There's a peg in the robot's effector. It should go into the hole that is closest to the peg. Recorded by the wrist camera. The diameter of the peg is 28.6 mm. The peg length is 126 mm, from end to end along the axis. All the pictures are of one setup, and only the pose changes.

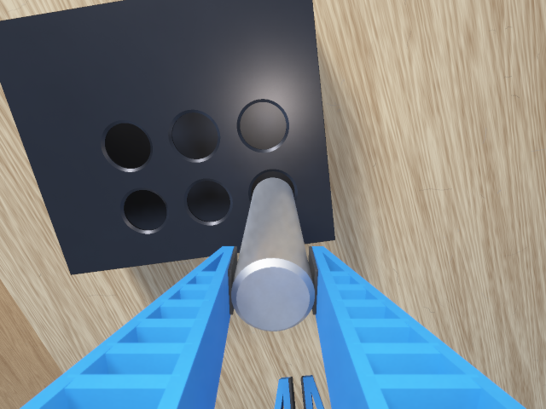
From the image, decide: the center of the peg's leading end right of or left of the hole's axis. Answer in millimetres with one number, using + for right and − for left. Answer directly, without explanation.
0.0
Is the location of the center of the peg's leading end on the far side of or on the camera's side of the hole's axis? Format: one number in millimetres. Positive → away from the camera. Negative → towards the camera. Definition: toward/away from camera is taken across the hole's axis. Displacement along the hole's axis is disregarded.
0.0
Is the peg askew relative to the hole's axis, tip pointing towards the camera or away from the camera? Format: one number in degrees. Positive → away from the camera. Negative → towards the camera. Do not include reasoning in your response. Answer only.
0
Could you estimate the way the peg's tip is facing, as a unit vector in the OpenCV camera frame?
[0.00, -0.29, 0.96]

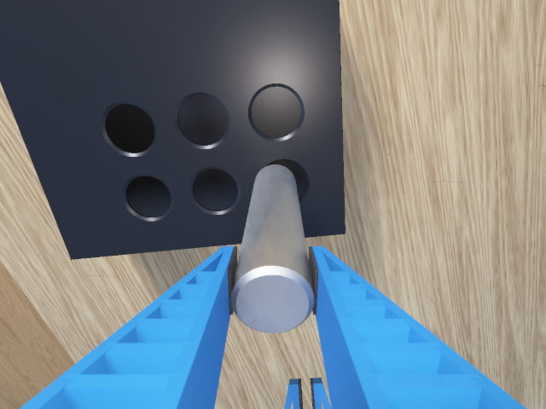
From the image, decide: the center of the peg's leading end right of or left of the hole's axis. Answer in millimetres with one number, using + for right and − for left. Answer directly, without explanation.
-5.7
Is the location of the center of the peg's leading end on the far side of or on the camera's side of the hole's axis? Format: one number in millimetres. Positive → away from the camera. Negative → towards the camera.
-0.9
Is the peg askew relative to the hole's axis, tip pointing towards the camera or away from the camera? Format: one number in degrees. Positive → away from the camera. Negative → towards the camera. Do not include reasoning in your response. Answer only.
0
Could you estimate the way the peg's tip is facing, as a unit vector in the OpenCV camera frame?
[0.01, -0.38, 0.92]
